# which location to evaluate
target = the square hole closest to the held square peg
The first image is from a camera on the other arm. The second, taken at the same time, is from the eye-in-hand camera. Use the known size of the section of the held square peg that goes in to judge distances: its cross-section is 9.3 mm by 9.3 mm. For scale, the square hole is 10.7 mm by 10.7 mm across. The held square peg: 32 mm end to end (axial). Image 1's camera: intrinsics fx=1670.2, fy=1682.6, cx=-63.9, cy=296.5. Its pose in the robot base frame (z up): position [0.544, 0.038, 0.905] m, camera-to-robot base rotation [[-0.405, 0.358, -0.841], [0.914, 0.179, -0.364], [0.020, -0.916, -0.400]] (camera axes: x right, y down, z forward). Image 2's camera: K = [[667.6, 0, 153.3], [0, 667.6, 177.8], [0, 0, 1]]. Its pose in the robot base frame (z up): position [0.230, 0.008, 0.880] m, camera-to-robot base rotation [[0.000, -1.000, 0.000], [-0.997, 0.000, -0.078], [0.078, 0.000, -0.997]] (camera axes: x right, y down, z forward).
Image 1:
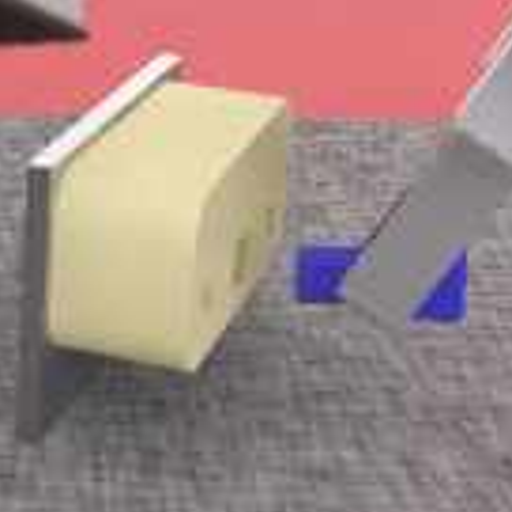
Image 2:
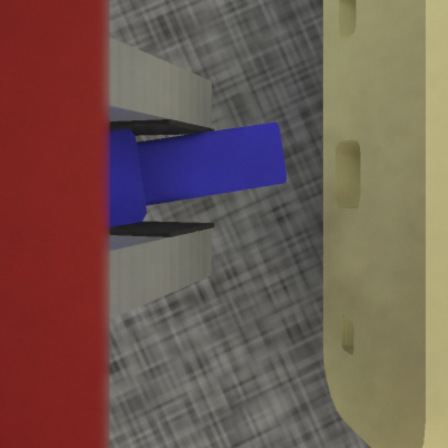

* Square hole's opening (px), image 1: (240, 259)
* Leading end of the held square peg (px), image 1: (296, 273)
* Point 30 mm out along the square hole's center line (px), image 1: (390, 285)
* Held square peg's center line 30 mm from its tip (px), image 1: (454, 277)
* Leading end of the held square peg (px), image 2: (272, 153)
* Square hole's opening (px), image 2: (347, 174)
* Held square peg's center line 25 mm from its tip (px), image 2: (113, 178)
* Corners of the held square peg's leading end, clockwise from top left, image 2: (257, 126), (278, 121), (287, 183), (266, 183)
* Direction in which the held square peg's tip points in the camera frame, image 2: [0.97, -0.15, 0.18]
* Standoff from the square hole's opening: 12.1 mm
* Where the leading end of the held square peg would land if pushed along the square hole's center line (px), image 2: (347, 153)
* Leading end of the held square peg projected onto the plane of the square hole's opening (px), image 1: (237, 263)
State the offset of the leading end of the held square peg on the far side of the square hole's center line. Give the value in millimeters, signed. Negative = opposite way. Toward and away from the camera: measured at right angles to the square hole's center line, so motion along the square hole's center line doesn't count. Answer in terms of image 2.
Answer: -0.3
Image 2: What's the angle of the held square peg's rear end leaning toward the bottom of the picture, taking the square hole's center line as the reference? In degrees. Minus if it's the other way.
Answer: 8.5
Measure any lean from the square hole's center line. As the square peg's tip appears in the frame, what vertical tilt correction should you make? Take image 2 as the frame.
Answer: Tip tilted down
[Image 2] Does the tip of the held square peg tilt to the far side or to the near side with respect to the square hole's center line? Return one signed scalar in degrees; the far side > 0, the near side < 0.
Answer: 6.2
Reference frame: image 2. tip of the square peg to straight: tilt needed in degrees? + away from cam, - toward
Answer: -6.2°
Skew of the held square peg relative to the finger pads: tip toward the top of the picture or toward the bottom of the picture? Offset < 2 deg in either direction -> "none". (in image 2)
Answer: Up
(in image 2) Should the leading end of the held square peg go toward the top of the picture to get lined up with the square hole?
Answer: No
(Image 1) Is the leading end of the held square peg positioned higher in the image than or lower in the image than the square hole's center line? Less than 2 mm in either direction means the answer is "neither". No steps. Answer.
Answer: neither
